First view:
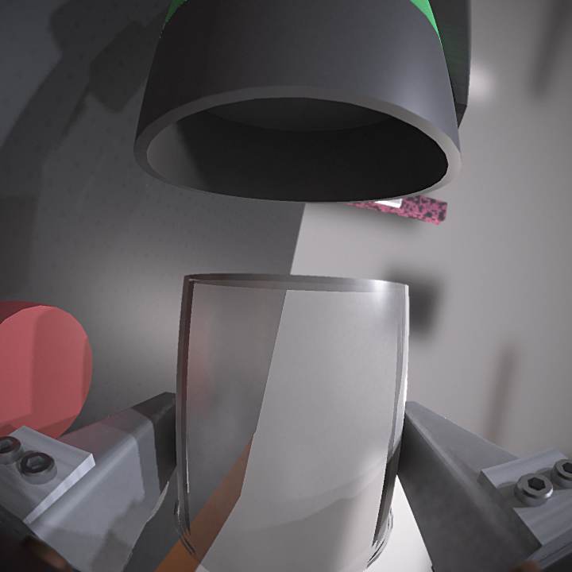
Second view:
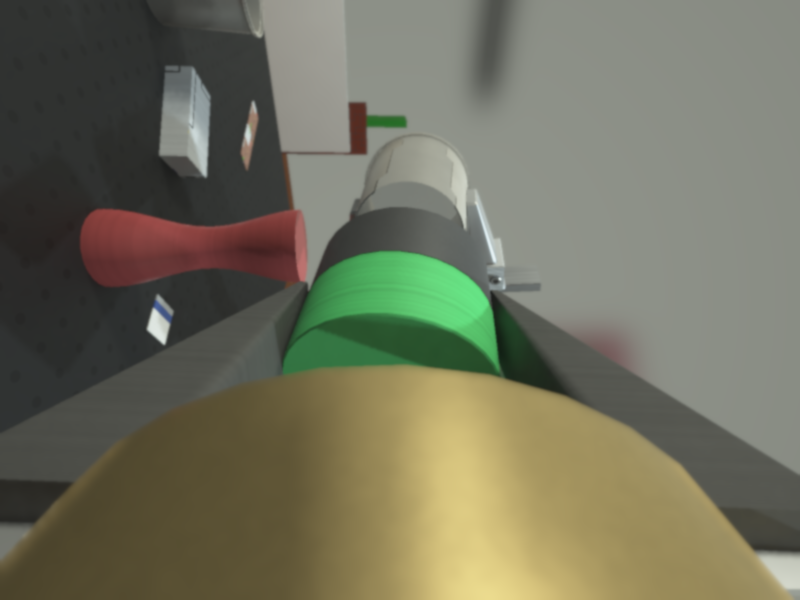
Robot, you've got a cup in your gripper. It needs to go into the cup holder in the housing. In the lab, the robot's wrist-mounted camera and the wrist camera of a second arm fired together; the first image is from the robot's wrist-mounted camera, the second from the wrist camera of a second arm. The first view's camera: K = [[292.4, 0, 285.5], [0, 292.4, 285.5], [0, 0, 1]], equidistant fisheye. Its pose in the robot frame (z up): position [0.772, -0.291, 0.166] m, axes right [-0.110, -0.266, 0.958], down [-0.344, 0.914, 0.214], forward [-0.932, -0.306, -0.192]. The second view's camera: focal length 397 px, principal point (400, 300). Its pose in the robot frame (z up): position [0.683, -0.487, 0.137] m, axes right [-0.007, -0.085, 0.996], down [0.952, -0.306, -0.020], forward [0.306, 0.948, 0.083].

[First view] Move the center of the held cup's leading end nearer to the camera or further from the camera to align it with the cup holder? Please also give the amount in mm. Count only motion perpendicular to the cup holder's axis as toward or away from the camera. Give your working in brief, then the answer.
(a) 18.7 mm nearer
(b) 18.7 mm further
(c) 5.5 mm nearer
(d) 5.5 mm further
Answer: The first view: leading end at (296, 283), cup holder at (297, 173)
The second view: leading end at (407, 237), cup holder at (403, 280)
Let g be the gap along the axis, d the offset away from the first view's camera, and s the offset to the right in the first view
s ≈ 0.7 mm
In the first view it looks 24.4 mm out along the axis: 0.96 g + 0.29 d = 24.4
In the second view it looks 19.4 mm out along the axis: 0.64 g + 0.74 d + 0.17 s = 19.4
Solving: g = 23.8 mm, d = 5.5 mm
Answer: c
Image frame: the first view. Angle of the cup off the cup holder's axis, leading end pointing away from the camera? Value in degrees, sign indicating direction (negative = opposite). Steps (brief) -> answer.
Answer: If it were straight, the cup would be seen about 94° from end-on
It's seen about 87° from end-on
Its tail end leans 94 - 87 = 7° nearer to the camera, so its leading end points further from the camera
Answer: 7
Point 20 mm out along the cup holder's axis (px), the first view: (293, 265)
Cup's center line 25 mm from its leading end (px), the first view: (290, 389)
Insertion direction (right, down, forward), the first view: [0.04, -1.00, -0.09]
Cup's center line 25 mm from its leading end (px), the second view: (411, 214)
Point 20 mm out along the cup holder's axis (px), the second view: (407, 251)
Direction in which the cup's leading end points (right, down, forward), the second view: [-0.10, 0.58, -0.81]
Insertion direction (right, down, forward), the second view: [-0.09, 0.68, -0.73]
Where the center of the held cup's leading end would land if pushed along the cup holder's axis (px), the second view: (403, 270)
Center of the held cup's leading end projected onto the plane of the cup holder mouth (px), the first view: (299, 179)
